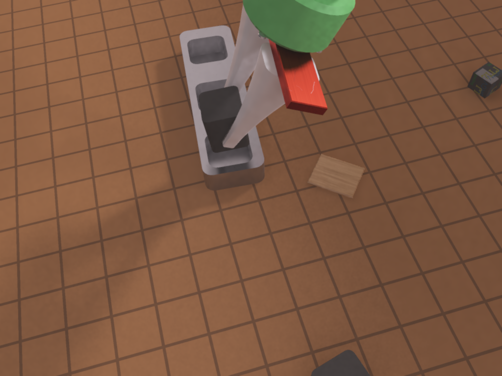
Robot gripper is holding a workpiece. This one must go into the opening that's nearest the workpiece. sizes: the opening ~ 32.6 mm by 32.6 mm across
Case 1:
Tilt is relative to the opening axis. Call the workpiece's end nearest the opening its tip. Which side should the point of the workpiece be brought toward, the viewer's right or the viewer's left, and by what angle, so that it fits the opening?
The viewer's left, 6°
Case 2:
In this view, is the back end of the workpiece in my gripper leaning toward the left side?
Yes
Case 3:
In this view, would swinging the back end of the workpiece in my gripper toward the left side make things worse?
Yes
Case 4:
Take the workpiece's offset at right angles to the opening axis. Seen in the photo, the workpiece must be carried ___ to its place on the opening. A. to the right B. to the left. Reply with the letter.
B
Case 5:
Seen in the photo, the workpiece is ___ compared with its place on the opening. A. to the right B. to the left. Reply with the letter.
A
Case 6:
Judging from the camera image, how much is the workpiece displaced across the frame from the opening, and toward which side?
1 mm toward the right
